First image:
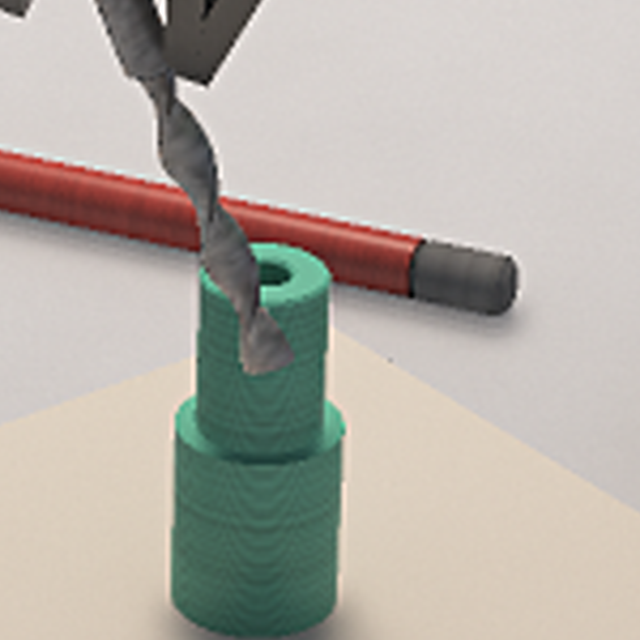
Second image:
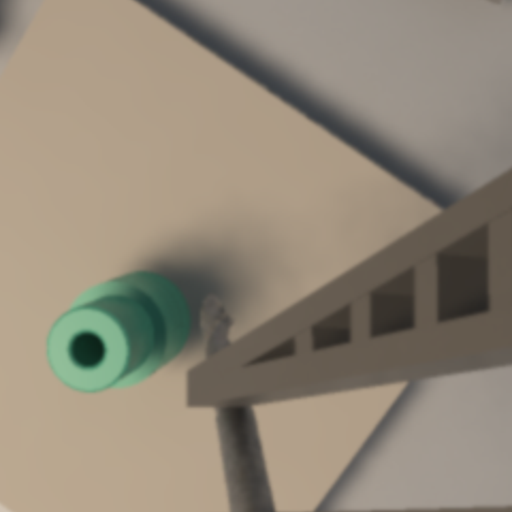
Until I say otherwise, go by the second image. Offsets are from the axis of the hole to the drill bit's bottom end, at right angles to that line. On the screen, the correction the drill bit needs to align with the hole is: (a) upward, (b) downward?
(b) downward

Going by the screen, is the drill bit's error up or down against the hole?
The error is up on the screen.

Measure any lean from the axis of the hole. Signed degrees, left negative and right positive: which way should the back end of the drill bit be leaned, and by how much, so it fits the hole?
-14°

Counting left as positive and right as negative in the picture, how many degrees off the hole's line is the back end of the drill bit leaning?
-14°

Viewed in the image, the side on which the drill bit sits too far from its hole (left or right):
Right

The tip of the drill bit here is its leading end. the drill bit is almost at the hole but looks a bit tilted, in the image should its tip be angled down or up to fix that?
its tip should be angled down.

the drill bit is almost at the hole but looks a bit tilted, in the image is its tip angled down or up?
its tip is angled up.

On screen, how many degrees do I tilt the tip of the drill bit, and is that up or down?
16°, down
